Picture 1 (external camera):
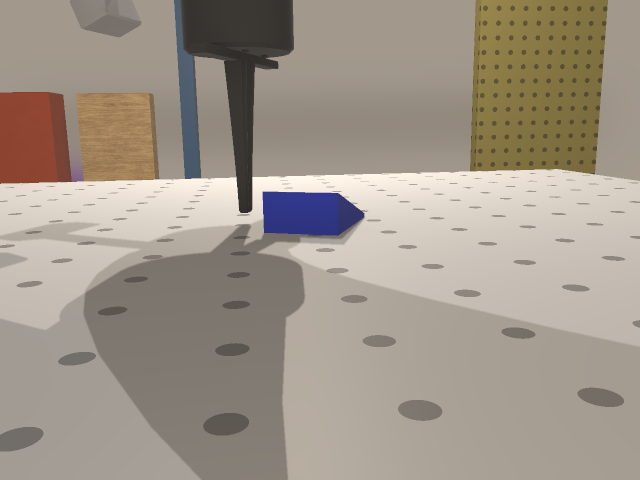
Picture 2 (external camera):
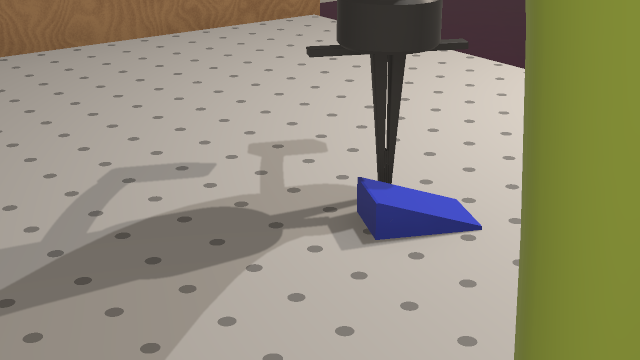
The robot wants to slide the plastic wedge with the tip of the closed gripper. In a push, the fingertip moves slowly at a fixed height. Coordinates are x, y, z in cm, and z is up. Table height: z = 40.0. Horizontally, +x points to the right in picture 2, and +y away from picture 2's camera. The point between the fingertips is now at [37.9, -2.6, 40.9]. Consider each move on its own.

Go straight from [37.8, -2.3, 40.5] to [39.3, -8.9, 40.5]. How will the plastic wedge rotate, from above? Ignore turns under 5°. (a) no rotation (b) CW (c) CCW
a

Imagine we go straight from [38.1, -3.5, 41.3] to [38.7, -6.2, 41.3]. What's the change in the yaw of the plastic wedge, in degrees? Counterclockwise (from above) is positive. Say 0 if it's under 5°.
0

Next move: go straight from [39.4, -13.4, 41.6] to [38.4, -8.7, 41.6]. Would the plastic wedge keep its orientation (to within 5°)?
No.

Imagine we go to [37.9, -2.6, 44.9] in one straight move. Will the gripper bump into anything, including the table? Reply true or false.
false

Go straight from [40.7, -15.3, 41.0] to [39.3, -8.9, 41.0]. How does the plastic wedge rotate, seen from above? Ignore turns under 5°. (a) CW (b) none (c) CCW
b

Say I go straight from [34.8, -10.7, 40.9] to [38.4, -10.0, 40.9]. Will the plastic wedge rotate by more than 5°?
Yes.
